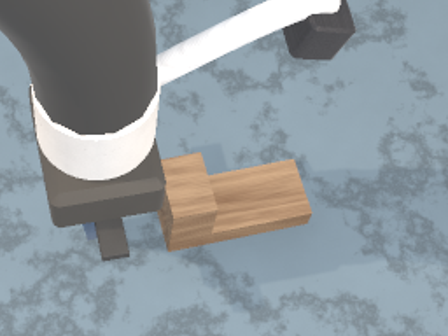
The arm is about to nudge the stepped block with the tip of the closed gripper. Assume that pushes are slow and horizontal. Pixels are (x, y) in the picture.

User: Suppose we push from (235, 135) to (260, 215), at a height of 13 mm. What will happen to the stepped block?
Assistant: It slides, and turns clockwise by about 45° (seen from above).
